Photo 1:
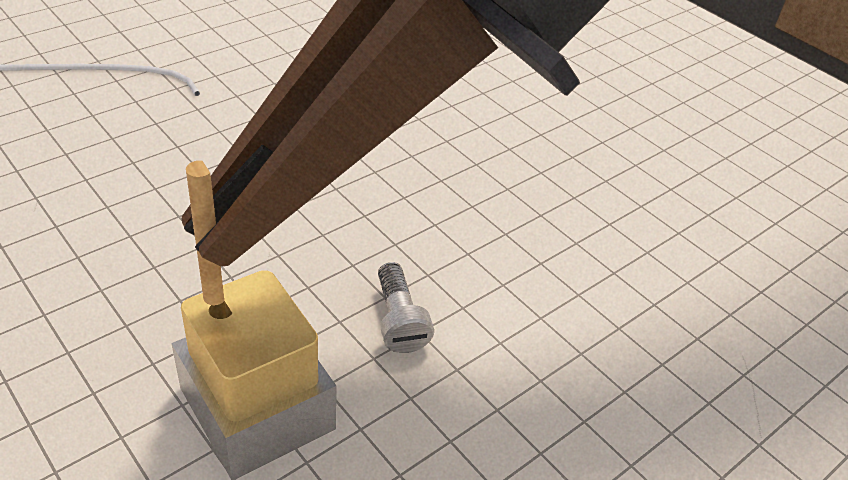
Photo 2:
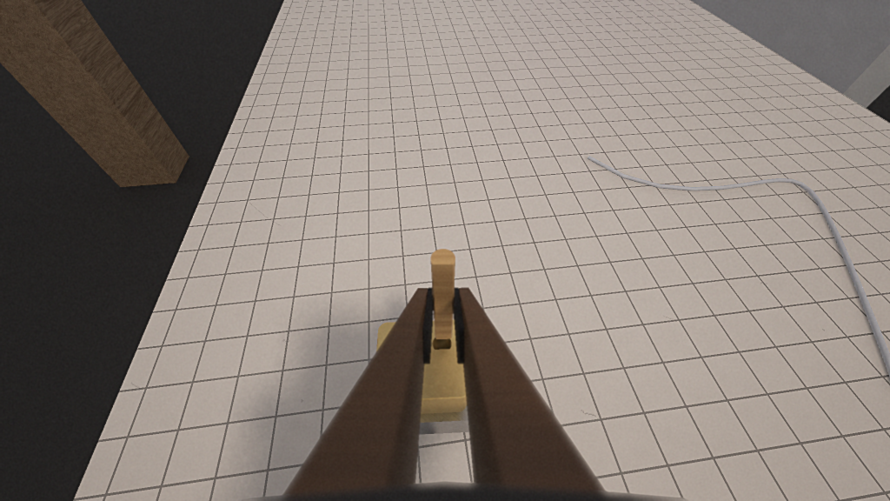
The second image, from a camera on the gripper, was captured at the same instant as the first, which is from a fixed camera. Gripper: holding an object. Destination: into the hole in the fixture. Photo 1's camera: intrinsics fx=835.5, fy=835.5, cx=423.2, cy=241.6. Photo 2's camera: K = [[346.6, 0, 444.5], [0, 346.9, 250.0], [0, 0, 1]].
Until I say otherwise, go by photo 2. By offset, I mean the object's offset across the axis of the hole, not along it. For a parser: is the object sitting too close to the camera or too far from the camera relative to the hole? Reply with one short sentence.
It is too far from the camera.
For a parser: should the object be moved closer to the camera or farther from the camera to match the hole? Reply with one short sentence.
It should be moved closer to the camera.
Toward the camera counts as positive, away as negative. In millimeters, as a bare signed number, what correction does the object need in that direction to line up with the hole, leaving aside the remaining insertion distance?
1.6
